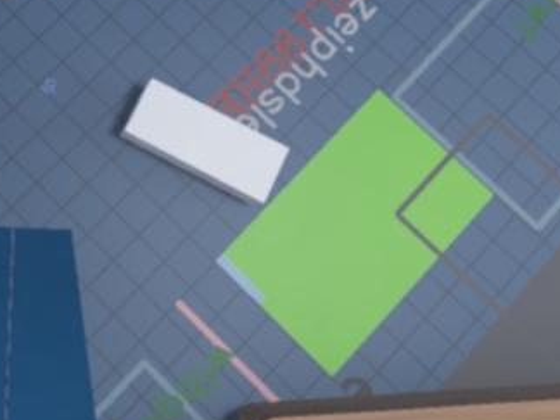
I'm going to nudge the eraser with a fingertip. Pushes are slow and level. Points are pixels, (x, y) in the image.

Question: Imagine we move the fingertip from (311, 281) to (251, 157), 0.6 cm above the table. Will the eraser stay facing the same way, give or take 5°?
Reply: No.
